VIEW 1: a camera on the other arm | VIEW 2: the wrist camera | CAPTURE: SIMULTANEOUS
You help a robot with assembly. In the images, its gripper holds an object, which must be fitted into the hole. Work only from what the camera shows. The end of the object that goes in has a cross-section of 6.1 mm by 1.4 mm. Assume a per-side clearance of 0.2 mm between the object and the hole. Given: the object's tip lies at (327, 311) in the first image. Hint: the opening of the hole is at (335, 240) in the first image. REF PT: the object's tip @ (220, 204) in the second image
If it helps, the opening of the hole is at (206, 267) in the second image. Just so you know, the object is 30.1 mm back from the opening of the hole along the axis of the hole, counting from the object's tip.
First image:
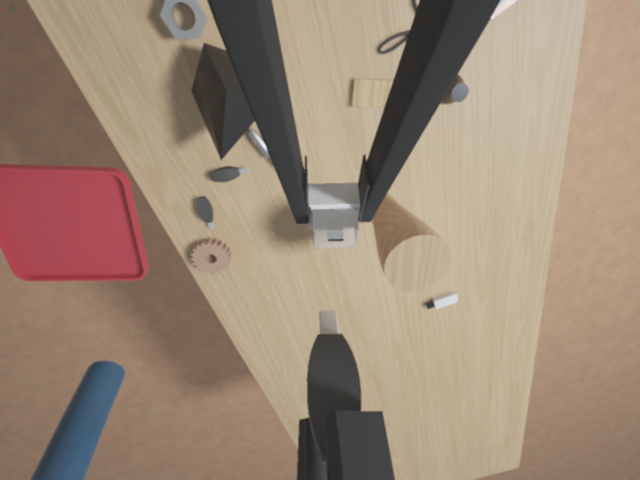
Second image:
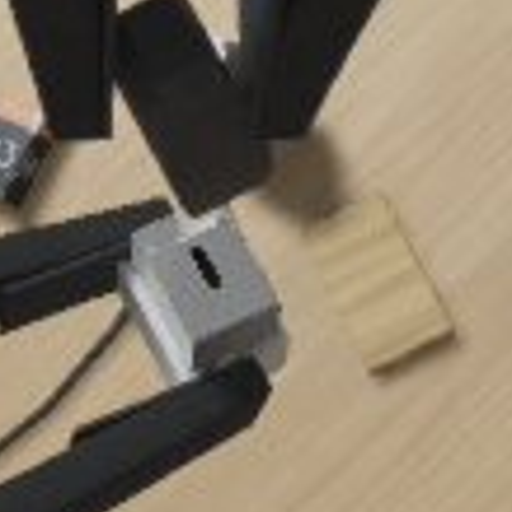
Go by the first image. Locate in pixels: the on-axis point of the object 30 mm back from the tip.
(333, 405)

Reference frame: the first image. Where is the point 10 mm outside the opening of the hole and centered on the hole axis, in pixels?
(337, 262)

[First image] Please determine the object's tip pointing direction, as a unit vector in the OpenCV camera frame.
[-0.04, -0.71, 0.70]

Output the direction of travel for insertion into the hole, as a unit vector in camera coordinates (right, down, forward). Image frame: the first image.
[-0.04, -0.82, 0.57]

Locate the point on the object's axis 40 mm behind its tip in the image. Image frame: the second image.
(166, 46)

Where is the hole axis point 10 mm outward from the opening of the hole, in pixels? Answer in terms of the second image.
(209, 236)

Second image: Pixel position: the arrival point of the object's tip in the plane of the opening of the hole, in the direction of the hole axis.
(209, 303)

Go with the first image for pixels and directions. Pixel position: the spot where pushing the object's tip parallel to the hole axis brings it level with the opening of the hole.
(324, 237)

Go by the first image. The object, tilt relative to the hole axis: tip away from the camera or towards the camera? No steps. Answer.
Away

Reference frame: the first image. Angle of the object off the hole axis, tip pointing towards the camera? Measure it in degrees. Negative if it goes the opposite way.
-10

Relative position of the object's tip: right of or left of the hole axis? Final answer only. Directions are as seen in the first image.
Left

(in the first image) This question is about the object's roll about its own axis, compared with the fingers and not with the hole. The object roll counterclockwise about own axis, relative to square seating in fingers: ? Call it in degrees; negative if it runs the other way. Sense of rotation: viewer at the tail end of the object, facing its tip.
24

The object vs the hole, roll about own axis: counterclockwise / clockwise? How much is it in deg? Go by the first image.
Clockwise, 1 degree

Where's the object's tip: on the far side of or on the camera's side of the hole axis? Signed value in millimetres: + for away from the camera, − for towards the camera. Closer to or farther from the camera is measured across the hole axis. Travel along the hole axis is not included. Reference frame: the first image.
-2.1

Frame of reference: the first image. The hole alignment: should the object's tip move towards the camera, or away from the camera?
Away

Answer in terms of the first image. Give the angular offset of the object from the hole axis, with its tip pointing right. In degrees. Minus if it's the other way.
-1

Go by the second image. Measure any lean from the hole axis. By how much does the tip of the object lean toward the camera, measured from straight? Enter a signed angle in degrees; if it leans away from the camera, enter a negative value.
-5°

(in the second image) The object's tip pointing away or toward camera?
away

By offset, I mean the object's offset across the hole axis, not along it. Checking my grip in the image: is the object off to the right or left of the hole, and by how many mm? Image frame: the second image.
Right, 0.9 mm

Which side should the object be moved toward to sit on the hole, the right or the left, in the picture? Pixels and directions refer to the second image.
left
